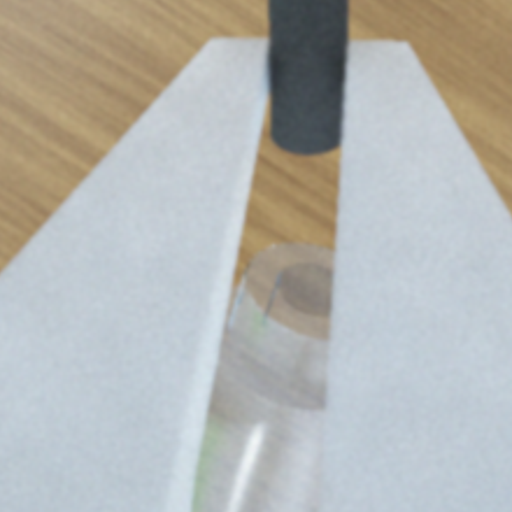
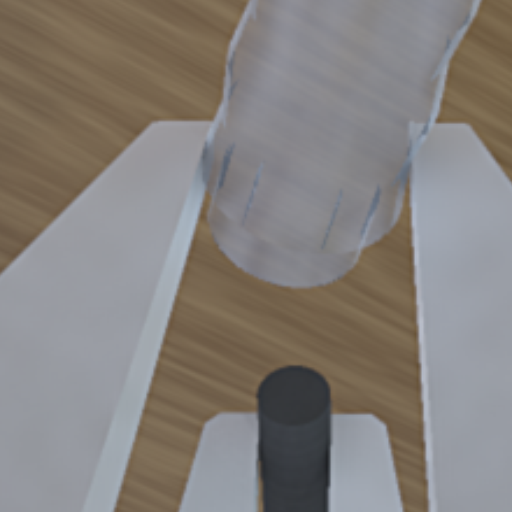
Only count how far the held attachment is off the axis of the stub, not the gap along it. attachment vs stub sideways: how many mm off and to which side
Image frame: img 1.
1 mm, right
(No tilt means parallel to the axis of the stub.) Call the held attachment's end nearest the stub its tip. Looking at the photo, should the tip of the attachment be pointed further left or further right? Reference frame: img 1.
It should be pointed further left.
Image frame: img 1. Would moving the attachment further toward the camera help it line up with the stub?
Yes
